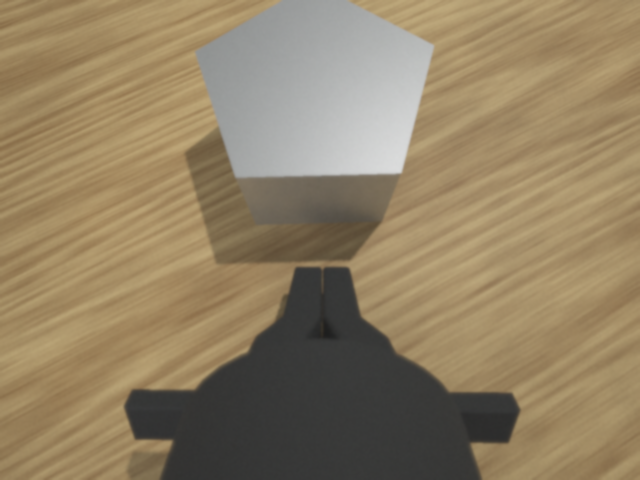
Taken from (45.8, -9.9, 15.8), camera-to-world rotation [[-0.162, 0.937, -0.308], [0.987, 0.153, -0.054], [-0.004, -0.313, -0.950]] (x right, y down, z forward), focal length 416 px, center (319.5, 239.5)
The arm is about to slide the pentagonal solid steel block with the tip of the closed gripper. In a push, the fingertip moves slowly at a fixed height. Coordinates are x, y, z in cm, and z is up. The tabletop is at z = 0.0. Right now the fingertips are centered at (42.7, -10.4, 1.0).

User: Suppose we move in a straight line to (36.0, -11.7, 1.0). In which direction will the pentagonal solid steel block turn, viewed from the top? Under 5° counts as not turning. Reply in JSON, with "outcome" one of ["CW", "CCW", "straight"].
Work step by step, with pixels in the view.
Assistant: The push goes from (322, 286) to (316, 124).
In the view, it goes mostly up.
The center of mass is at (316, 117). Projected to the push's height, it's at (316, 134).
The push's line passes through the center of mass.
Pushing up, through the center of mass, slides it with almost no turn.
Answer: {"outcome": "straight"}

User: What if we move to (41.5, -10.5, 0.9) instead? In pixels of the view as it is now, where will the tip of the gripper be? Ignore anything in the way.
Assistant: (324, 254)
